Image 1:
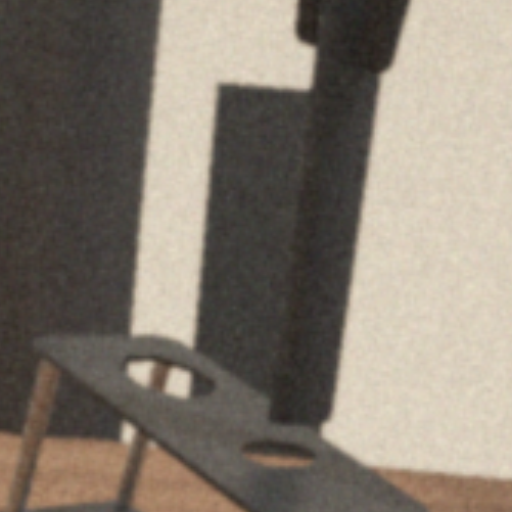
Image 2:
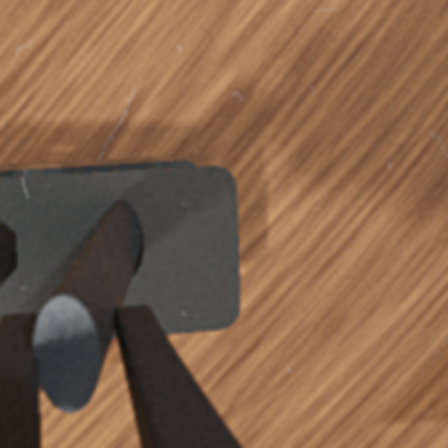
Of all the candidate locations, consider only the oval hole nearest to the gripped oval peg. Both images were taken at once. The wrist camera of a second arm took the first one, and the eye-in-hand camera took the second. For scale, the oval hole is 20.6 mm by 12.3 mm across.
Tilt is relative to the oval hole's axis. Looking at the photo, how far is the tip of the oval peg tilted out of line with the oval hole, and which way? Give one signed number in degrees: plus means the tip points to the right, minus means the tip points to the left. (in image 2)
11°

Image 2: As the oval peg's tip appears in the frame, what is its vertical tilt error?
Tip tilted up

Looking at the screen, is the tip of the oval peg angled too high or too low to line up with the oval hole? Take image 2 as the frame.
Too high

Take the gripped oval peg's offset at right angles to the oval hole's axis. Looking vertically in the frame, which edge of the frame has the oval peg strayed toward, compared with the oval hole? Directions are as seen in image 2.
The top edge

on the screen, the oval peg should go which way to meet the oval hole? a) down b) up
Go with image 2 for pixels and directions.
a

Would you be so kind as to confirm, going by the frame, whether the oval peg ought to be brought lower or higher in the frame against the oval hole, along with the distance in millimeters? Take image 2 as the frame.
Lower, 3.7 mm
